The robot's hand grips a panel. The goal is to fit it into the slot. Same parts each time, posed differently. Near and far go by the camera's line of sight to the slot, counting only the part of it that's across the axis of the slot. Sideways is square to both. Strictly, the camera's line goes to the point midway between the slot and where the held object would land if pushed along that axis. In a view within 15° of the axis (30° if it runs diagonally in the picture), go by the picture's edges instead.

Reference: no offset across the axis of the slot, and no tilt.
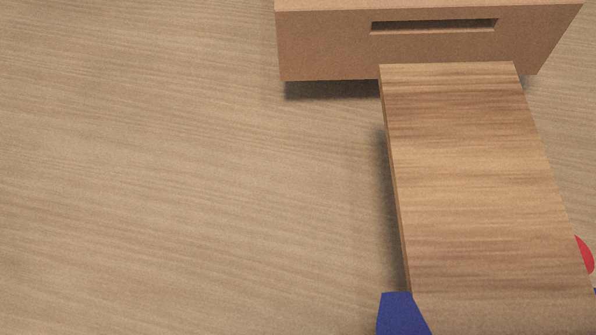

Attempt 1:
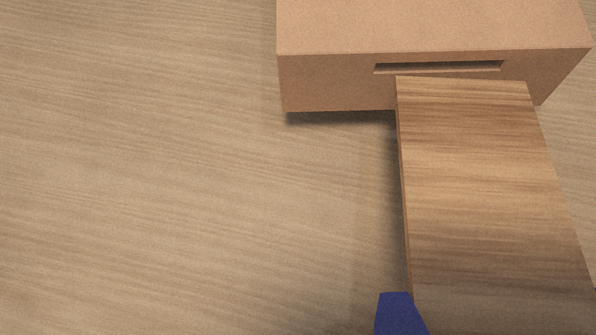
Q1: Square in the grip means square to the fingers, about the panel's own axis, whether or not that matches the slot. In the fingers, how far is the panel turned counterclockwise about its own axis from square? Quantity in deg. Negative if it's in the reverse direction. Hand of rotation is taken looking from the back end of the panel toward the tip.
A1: 0
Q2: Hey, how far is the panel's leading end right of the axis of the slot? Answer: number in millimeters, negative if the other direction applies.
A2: 4.4
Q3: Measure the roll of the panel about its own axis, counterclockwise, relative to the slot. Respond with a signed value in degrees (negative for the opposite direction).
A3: 0
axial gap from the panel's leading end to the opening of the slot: 4.6 mm

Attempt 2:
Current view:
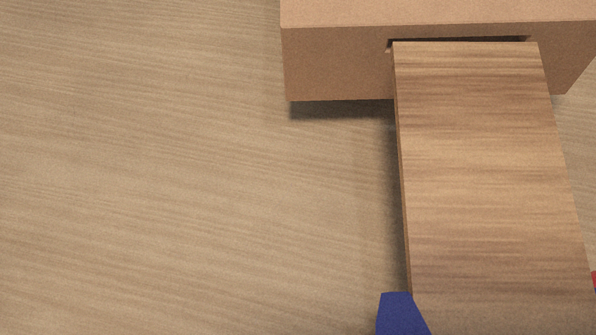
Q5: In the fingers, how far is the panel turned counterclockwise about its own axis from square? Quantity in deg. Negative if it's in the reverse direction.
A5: 0
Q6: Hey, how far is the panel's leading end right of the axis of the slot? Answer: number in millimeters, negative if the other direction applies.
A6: 1.2
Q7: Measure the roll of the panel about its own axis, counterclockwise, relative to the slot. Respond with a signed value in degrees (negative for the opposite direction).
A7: 0
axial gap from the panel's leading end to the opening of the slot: 3.3 mm

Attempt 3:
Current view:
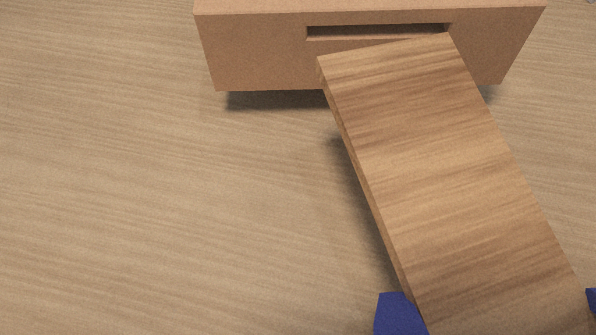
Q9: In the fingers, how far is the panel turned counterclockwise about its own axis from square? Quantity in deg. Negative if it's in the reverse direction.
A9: -12
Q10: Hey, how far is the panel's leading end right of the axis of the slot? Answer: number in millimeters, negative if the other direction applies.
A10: 0.5
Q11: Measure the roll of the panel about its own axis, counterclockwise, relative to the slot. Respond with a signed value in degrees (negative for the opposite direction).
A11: -10
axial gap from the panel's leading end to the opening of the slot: 8.3 mm

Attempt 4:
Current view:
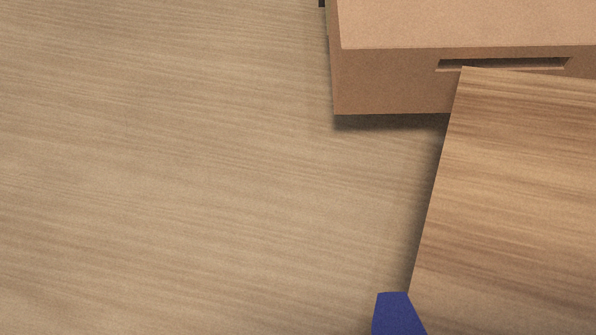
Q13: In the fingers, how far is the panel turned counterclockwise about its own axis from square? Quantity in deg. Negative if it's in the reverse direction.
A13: 10
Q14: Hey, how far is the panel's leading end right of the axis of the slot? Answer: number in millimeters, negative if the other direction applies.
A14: 5.8
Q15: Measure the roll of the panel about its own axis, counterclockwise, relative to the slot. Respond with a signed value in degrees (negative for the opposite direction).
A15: 11
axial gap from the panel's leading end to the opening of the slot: 7.4 mm

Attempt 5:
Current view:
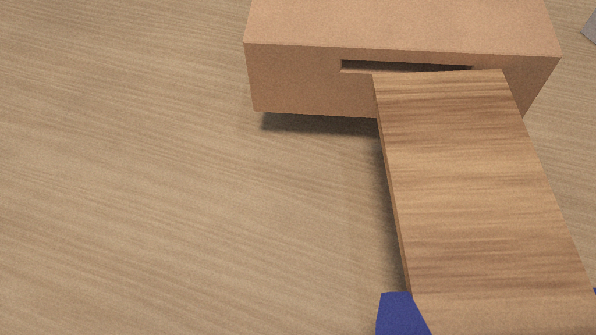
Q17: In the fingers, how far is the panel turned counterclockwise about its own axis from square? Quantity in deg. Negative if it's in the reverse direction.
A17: 0
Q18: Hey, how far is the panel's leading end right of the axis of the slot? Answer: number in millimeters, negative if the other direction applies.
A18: 8.3
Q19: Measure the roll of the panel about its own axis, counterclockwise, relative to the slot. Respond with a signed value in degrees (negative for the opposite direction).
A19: 0
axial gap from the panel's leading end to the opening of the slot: 2.5 mm

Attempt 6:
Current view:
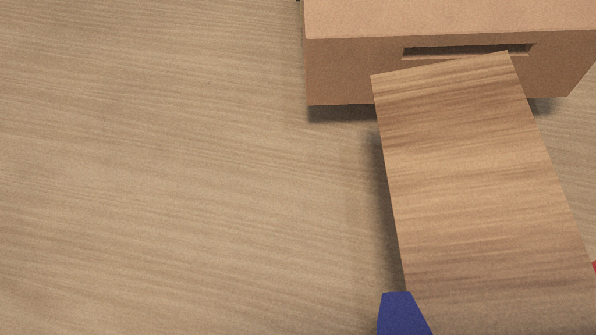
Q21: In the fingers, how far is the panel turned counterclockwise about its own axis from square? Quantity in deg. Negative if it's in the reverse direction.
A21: 12
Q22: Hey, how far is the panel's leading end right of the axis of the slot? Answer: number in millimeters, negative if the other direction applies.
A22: -9.4
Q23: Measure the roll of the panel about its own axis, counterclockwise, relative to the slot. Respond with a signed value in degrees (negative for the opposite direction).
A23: 12
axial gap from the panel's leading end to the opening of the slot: 7.3 mm

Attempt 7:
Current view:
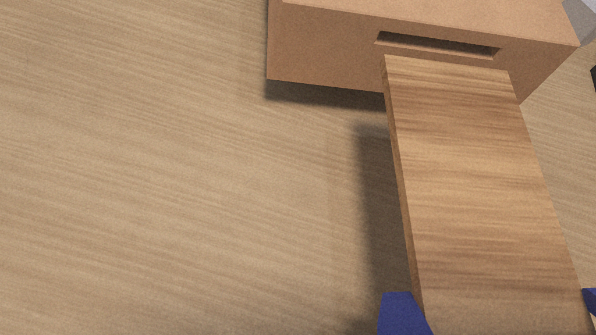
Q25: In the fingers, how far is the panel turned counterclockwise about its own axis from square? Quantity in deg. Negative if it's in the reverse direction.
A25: -12
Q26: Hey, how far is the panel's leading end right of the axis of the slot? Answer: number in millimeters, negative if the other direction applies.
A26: 0.0
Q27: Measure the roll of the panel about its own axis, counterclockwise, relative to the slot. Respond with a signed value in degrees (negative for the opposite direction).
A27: 0
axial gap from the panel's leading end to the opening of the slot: 8.4 mm
